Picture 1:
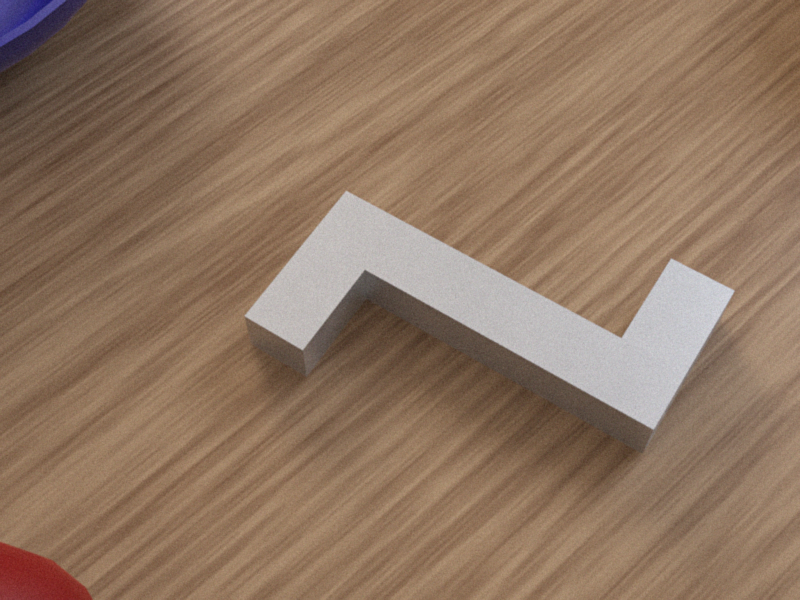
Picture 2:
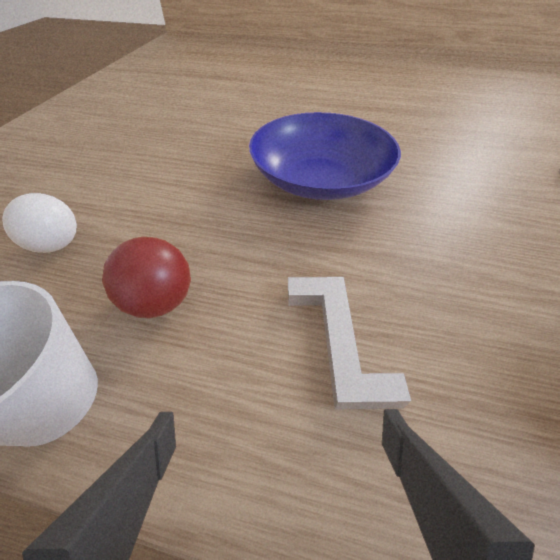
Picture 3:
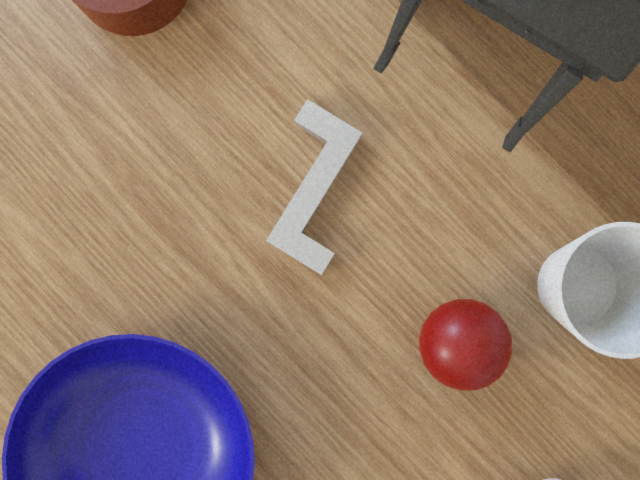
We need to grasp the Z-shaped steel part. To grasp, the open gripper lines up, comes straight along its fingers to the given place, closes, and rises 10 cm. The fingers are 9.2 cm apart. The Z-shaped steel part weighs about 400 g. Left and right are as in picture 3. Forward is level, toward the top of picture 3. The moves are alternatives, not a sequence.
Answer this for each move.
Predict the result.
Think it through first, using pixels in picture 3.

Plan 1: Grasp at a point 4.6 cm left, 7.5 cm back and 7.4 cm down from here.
Open fingertips: (315, 193) and (417, 256)
Their height above the table: 0.6 cm
Way in: a finger hits the Z-shaped steel part at (332, 163).
Answer: A finger hits the Z-shaped steel part on the way in.

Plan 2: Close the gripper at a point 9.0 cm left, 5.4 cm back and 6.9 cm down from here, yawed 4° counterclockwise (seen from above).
Open fingertips: (256, 169) and (363, 224)
Their height above the table: 1.1 cm
Way in: clear.
The fingers overlap it by 1.7 cm from their tips.
Width at the pads: 2.0 cm
Once gripped, the pads press on it head-on.
Weight: about 400 g
Center of mass: (314, 187)
The pads can hold that.
Answer: It's held firmly, and lifts cleanly.
